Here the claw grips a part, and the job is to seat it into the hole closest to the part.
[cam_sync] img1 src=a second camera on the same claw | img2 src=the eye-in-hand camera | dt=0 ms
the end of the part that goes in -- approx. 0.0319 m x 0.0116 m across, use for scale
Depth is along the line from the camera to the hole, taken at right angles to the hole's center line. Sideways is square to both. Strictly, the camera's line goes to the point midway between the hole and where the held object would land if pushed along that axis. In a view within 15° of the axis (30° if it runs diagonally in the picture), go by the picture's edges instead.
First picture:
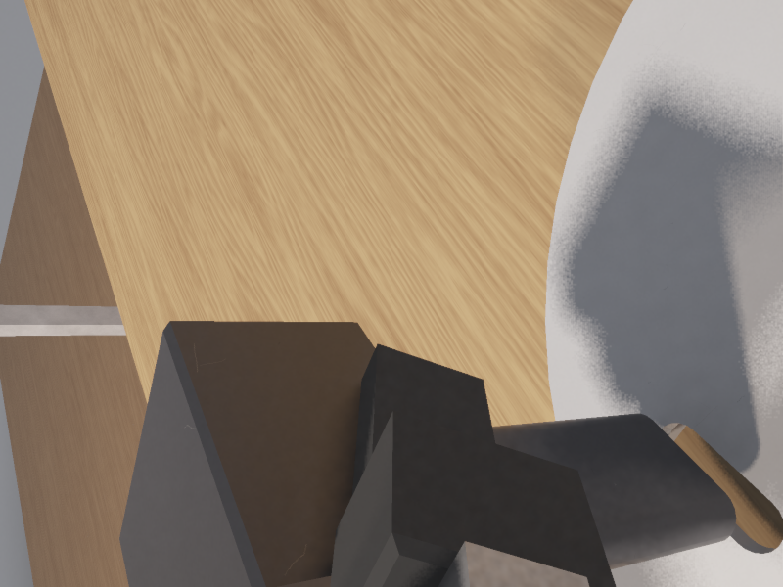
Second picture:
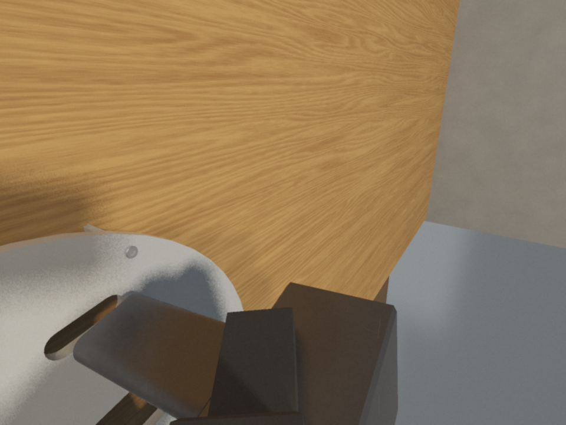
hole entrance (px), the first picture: (714, 485)
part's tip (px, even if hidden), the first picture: (676, 473)
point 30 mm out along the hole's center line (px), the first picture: (633, 507)
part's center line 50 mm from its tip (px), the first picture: (490, 504)
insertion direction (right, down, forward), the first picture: [0.78, 0.03, 0.63]
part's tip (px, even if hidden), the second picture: (110, 324)
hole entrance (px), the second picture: (88, 325)
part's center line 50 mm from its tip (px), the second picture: (205, 366)
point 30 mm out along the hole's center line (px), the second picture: (132, 357)
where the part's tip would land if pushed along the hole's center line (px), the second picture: (99, 317)
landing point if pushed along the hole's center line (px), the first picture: (697, 468)
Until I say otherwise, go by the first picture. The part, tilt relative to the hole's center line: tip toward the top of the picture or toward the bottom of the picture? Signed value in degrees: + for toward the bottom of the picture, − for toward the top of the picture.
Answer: 3
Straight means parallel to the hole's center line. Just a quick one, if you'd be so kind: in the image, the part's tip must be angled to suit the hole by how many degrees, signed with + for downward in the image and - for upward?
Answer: -3°
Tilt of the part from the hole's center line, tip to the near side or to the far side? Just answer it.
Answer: near side
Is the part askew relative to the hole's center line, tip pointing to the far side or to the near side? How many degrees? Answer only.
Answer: near side, 6 deg
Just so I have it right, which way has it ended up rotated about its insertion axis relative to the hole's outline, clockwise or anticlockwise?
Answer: Anticlockwise
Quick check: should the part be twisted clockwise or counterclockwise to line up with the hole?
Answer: clockwise
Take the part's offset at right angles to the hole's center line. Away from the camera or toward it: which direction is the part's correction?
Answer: Toward the camera.
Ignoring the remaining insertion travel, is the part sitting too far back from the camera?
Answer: Yes.
